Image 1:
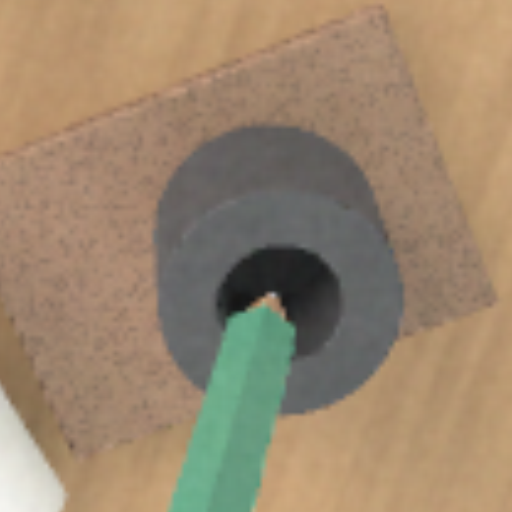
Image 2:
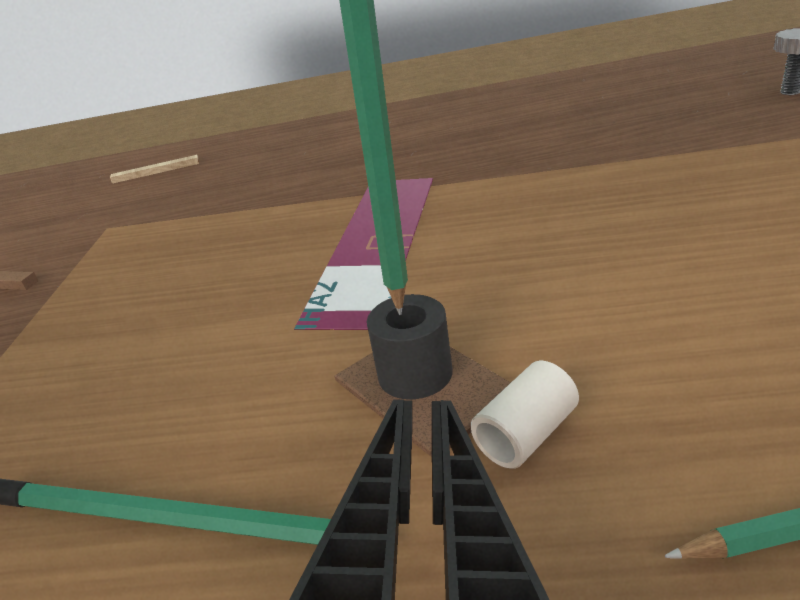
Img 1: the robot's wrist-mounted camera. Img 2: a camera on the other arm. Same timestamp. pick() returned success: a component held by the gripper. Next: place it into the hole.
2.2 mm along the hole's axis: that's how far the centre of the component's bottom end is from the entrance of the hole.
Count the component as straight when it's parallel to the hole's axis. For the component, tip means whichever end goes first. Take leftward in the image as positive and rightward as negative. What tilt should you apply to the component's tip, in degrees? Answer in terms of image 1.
9°
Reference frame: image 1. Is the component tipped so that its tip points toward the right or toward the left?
Its tip points toward the right.
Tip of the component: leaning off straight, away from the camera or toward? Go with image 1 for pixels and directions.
Away
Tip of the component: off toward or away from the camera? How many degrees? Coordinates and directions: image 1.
Away, 2°
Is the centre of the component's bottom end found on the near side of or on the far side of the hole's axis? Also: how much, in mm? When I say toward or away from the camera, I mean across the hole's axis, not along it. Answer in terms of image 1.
Near side, 2.2 mm
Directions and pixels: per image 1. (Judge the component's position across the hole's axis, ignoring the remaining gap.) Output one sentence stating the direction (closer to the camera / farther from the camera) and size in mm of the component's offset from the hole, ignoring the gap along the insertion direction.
The component is 2.2 mm closer to the camera.
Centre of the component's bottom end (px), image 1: (272, 295)
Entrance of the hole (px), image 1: (280, 305)
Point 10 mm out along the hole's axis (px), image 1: (286, 336)
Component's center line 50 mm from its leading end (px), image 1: (224, 468)
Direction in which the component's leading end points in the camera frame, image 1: [0.20, -0.35, 0.92]
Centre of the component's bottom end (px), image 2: (400, 314)
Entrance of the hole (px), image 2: (405, 315)
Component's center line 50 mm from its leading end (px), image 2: (383, 192)
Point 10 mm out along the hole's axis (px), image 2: (401, 292)
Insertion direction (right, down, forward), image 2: [0.14, 0.83, 0.54]
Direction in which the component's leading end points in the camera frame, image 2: [0.11, 0.74, 0.66]
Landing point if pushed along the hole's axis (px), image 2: (401, 319)
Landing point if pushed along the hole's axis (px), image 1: (271, 288)
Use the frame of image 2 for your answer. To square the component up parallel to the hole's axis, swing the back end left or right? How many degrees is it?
Left, 1°
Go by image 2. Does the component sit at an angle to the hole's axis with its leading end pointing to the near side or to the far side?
Far side
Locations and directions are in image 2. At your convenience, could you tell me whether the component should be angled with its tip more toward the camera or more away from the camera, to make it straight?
Toward
